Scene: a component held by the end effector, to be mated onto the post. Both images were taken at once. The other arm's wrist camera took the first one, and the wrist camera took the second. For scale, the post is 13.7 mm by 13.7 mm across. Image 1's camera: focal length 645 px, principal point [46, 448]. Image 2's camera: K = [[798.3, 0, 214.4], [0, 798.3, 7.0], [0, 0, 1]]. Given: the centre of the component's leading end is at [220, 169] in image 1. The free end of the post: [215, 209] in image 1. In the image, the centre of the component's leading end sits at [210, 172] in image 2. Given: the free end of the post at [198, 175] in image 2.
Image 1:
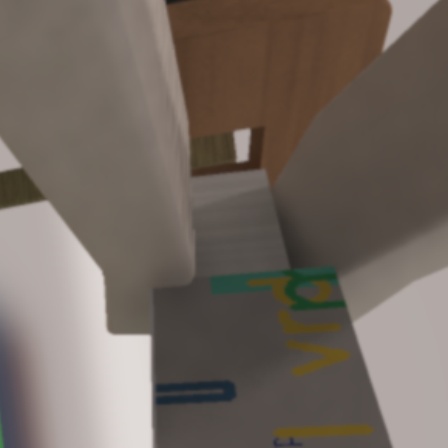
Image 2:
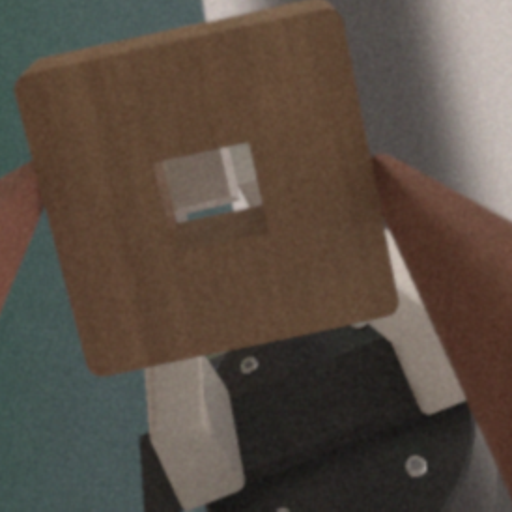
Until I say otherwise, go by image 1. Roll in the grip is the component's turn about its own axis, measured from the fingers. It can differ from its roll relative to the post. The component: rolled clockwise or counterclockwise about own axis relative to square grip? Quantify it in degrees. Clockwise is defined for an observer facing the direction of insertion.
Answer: Counterclockwise, 11.6 degrees
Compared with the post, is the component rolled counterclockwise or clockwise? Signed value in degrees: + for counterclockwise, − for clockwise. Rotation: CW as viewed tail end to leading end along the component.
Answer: -0.5
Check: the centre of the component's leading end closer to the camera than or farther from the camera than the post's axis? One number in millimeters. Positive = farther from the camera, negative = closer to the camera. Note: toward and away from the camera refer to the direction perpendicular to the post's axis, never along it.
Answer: 4.4
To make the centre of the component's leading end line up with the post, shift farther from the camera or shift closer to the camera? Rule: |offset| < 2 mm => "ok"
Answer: Closer
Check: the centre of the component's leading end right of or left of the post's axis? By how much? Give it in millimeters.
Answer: Right, 1.8 mm
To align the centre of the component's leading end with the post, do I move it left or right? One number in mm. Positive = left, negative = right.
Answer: 1.8
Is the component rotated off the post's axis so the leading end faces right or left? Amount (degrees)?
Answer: Right, 2.5 degrees
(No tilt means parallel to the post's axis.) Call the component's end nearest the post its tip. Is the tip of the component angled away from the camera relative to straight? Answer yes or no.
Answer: yes
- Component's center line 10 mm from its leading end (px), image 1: [213, 137]
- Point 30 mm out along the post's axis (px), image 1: [204, 125]
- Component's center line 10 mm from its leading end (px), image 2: [211, 195]
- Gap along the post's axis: 20.5 mm
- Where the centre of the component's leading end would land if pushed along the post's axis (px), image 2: [206, 151]
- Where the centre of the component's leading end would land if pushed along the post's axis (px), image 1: [230, 230]
